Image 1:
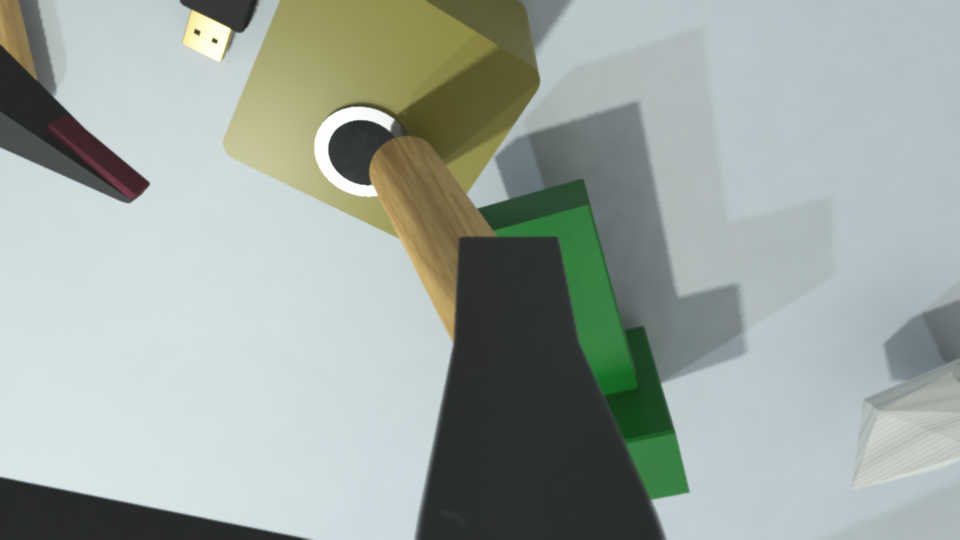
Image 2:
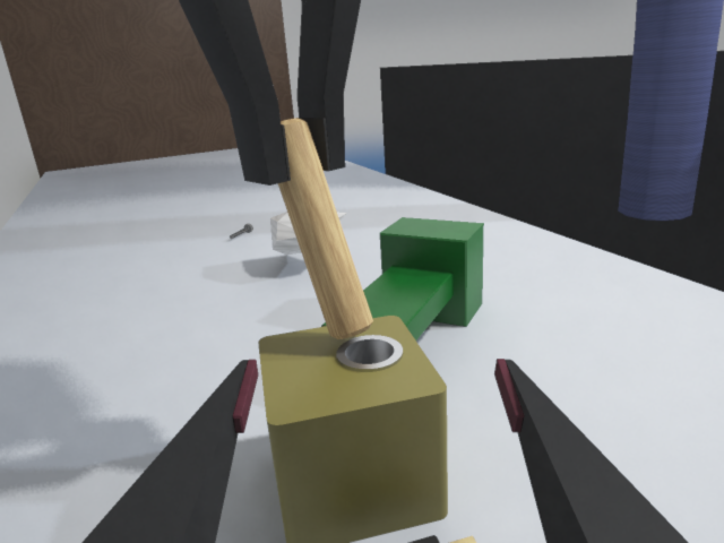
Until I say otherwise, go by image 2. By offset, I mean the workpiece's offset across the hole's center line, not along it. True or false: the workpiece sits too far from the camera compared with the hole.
True

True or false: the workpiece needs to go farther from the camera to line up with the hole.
False

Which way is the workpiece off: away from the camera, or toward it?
away

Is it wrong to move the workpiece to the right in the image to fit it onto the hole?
No

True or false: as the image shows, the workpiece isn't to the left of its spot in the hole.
False

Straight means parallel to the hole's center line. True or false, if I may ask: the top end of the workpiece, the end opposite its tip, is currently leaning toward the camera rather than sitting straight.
False

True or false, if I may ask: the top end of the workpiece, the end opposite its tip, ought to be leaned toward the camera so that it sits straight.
True

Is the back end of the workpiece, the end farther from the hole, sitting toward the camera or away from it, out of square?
Away from it

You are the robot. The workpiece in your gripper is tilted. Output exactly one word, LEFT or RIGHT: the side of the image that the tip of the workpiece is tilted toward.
RIGHT

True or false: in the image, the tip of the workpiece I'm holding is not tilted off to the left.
True

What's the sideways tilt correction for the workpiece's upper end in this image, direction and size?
Right, 14.0°
